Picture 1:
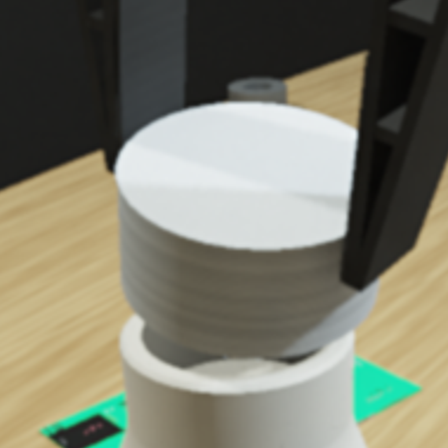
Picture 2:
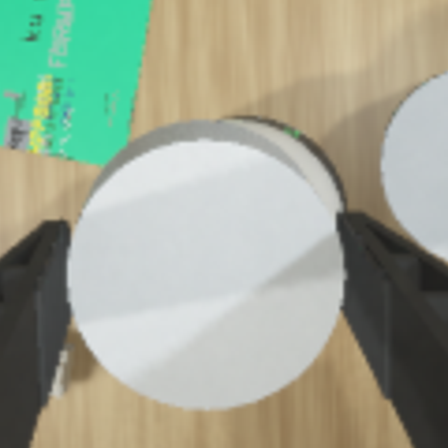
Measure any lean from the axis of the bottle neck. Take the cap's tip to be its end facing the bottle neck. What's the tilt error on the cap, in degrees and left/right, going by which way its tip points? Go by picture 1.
3.9° left
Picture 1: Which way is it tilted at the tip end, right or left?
left
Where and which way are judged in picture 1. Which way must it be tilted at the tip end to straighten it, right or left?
right
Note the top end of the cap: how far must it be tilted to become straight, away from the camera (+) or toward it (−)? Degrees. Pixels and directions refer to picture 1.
12.4°
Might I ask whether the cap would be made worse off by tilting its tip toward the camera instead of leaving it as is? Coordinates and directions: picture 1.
No
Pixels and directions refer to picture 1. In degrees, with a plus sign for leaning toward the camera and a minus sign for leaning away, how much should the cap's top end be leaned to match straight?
-12.4°
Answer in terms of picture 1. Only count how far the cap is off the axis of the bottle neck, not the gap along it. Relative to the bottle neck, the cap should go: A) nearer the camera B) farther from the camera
A
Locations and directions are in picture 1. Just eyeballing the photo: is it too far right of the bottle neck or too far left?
It's too far right.
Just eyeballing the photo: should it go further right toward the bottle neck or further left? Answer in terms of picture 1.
It should go further left.
